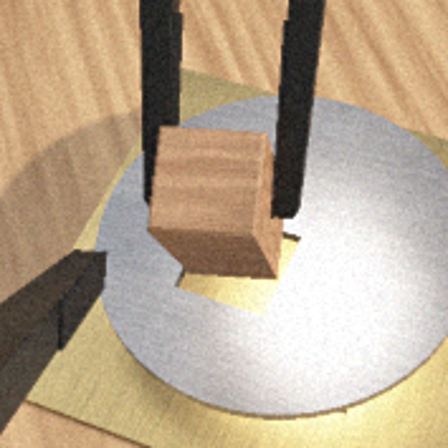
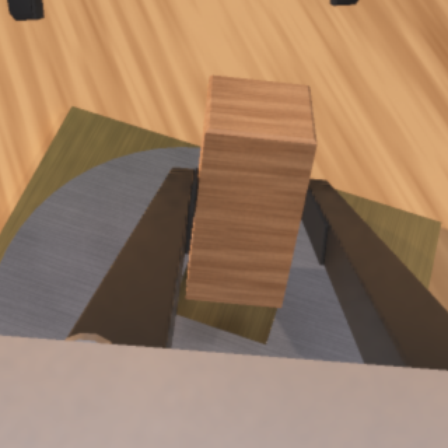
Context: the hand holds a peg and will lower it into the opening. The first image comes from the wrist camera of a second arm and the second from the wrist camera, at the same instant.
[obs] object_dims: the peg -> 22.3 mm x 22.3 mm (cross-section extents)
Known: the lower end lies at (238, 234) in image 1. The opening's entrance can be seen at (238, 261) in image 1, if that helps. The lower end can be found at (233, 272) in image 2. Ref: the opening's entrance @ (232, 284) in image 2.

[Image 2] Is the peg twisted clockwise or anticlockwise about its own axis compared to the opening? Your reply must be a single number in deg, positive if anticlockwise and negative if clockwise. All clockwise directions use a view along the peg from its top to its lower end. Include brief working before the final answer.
Across its lower end, its midline runs from (191, 268) to (276, 276)
Matched to the opening, that would run from (193, 260) to (275, 284)
So it's rolled about 15° anticlockwise
Final answer: 15

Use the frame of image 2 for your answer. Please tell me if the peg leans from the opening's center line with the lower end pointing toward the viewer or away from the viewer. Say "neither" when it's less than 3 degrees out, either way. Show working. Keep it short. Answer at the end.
Lower end at (233, 272)
30 mm back along its center line: (249, 174)
If it were straight, that would be at (246, 208)
The difference has a component of 39.1 px away from the viewer
At about 3.89 px/mm, that's 39.1 / 3.89 = 10.1 mm
Its top leans asin(10.1 / 30) = 20° that way, so its lower end points toward the viewer
Final answer: toward

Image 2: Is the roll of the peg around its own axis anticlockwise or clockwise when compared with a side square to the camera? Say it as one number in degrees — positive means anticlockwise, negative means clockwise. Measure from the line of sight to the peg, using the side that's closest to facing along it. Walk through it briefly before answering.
Across its lower end, its midline runs from (191, 268) to (276, 276)
Square to the camera, that would run from (191, 265) to (276, 279)
So it's rolled about 6° anticlockwise
Final answer: 6

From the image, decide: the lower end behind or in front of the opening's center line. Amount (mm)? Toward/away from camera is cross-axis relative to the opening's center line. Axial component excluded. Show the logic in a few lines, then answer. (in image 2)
Image 2: lower end at (233, 272), opening at (232, 284)
Image 1: lower end at (238, 234), opening at (238, 261)
Let g be the gap along the axis, d the offset away from image 2's camera, and s the offset to the right in image 2
s ≈ -0.2 mm
In image 2 it looks 2.8 mm out along the axis: 0.44 g + 0.9 d = 2.8
In image 1 it looks 6.7 mm out along the axis: 0.53 g - 0.79 d + 0.33 s = 6.7
Solving: g = 10.1 mm, d = -1.8 mm
Final answer: in front, 1.8 mm

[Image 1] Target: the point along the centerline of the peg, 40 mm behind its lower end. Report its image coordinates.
(212, 190)

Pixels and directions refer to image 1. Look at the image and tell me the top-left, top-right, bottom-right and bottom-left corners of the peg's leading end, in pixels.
(202, 192), (283, 197), (275, 278), (193, 272)

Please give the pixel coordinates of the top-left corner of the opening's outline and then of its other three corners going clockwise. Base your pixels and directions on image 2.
(201, 227), (293, 257), (266, 345), (168, 311)

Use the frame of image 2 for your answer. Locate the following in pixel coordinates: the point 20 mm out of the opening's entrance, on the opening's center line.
(240, 246)

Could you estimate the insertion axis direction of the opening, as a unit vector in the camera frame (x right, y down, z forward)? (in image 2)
[-0.08, 0.56, 0.83]

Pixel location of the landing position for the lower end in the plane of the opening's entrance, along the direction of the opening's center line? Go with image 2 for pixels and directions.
(230, 290)

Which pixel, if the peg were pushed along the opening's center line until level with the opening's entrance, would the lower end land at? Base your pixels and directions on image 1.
(241, 255)

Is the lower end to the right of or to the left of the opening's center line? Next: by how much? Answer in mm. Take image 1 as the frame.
right, 0.9 mm
